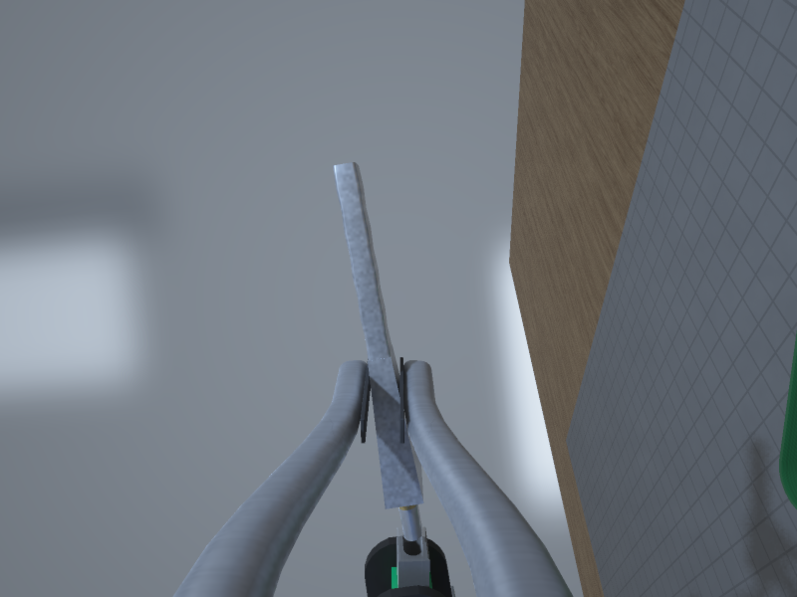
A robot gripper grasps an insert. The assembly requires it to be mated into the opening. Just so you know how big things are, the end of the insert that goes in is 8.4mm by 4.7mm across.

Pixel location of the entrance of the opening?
x=412, y=542

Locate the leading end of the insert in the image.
x=413, y=531

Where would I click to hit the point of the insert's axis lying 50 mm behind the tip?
x=379, y=344

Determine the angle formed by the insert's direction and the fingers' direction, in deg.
101 deg

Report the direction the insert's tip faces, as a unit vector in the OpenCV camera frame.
[0.17, 0.97, 0.17]

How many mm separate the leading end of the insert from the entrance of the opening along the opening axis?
4.9 mm

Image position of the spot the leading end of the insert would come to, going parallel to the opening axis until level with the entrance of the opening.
x=413, y=546

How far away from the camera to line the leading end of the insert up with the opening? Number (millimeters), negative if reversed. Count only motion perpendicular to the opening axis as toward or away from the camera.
1.3

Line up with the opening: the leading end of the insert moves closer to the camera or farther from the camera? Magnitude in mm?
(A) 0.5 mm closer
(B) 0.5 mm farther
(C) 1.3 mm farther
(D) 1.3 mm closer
C

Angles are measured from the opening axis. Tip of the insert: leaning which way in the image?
Right

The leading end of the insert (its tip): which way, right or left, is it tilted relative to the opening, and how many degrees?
Right, 10°

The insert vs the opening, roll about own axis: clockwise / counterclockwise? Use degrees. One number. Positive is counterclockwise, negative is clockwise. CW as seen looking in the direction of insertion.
-3

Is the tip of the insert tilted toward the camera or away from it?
toward

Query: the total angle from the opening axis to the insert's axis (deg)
13 deg
